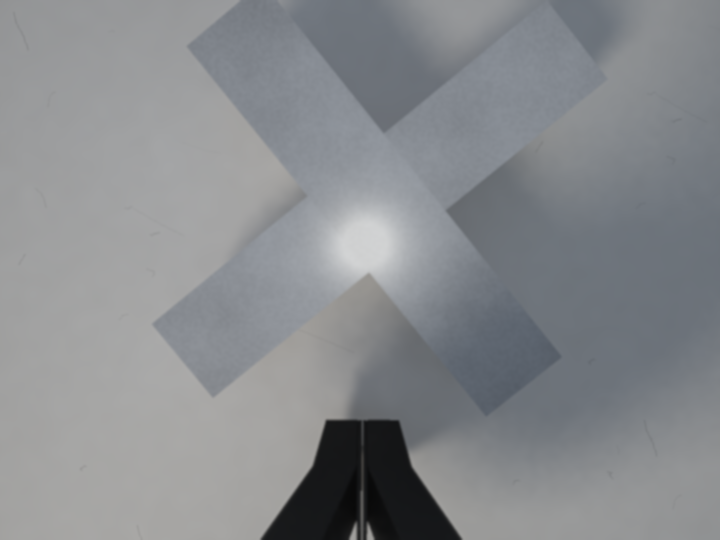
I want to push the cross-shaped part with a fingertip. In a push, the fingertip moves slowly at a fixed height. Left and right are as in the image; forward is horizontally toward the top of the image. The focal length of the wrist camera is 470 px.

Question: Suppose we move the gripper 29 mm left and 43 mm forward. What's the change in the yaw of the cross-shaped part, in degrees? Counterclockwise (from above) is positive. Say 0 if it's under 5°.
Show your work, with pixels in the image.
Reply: The push goes from (362, 446) to (256, 287).
In the image, it goes mostly up.
The center of mass is at (374, 209).
The push's line passes left of the center of mass.
Pushing up, left of the center of mass, turns it clockwise.
Answer: -22
